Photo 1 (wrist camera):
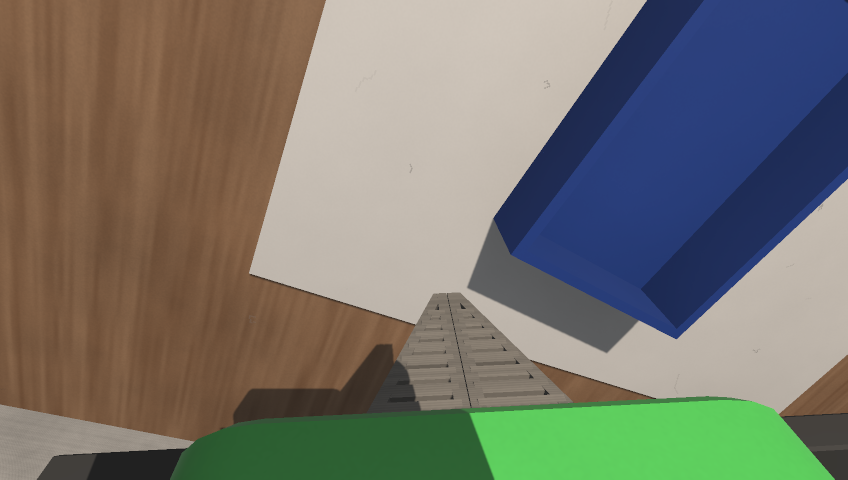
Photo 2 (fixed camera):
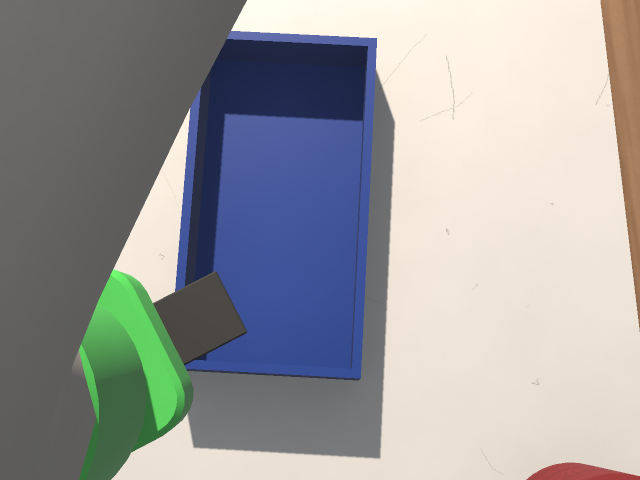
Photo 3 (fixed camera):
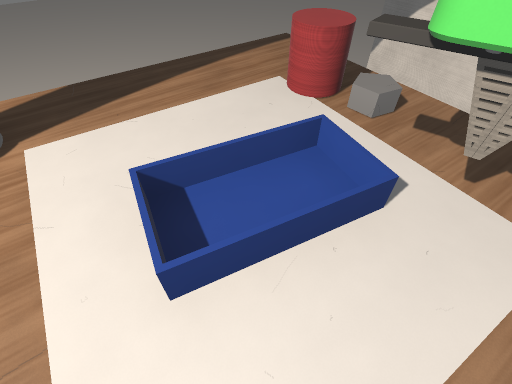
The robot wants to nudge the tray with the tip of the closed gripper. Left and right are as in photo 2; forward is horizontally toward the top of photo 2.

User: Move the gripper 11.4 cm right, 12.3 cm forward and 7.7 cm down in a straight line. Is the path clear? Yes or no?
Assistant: No
